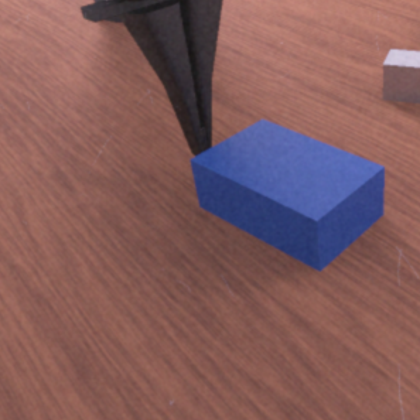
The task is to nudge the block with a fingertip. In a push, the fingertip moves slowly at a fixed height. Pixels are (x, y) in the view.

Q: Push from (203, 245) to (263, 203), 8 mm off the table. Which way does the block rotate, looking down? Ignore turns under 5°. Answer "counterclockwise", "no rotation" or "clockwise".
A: clockwise
